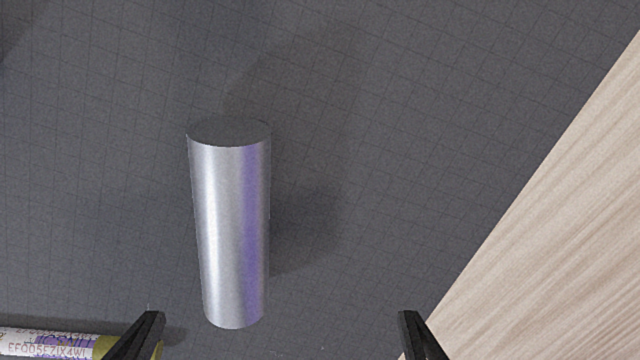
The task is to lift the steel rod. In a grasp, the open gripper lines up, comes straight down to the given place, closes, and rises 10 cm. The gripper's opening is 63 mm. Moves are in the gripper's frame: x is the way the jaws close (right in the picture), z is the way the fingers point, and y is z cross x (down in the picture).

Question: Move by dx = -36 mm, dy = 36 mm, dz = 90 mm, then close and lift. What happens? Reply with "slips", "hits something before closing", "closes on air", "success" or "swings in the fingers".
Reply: success

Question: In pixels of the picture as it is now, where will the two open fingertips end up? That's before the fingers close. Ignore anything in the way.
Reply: [171, 227] and [291, 227]
